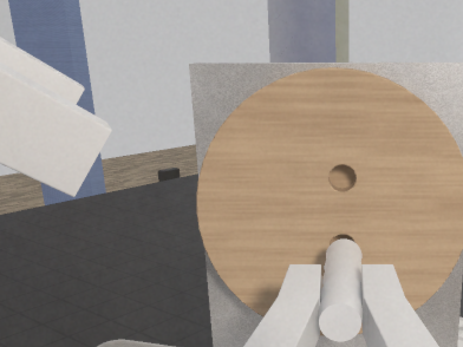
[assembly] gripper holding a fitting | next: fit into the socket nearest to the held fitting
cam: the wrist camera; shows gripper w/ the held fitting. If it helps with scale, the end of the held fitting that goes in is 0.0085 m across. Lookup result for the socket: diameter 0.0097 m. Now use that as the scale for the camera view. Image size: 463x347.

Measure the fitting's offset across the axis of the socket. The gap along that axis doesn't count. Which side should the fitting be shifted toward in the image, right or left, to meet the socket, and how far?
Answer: Left, 1 mm

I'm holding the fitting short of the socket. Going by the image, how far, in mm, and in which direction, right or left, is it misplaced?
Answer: 1 mm, right

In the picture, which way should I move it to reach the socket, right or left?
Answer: left

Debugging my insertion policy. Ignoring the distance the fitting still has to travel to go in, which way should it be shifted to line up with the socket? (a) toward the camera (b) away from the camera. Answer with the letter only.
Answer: b

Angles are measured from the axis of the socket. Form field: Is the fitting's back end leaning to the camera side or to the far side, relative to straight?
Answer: The back end leans 1.8° to the far side.

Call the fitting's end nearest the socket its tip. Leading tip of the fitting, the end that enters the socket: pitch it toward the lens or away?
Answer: Away

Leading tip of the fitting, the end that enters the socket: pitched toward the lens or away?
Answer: Toward the lens
